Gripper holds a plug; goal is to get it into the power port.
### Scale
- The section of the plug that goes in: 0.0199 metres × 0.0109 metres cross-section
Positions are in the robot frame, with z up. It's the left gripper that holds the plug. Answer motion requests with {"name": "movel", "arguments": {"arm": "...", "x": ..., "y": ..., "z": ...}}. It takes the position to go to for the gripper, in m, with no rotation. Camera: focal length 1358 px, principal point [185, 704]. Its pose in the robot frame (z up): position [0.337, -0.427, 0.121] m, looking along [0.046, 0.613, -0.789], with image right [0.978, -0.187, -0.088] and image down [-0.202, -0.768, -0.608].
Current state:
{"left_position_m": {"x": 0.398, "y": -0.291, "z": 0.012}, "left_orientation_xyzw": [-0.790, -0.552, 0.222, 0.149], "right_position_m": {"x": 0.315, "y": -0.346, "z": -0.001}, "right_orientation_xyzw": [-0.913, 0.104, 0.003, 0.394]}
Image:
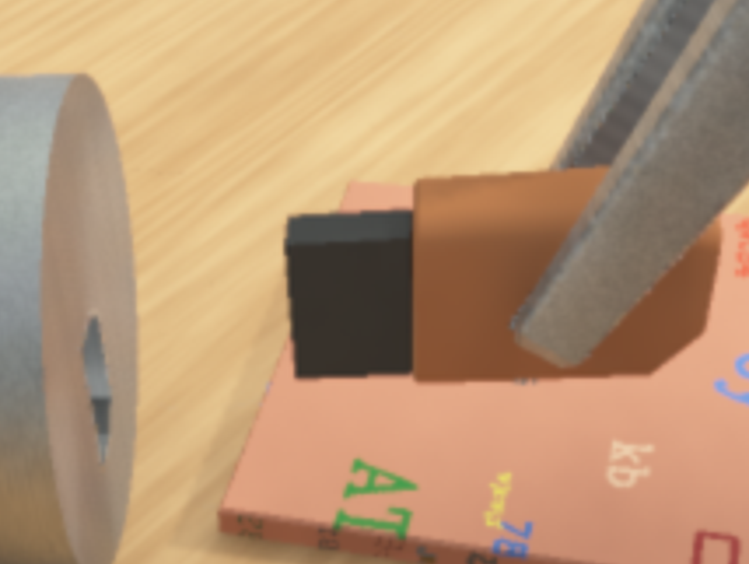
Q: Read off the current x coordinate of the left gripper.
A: 0.398
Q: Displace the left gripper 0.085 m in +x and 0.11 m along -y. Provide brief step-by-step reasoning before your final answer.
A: Now at {"x": 0.398, "y": -0.291, "z": 0.012}
Move by {"x": 0.085, "y": -0.110, "z": 0.000}
x: 0.398 + 0.085 = 0.483
y: -0.291 - 0.110 = -0.401
z: 0.012 + 0.000 = 0.012
Final answer: {"name": "movel", "arguments": {"arm": "left", "x": 0.483, "y": -0.401, "z": 0.012}}
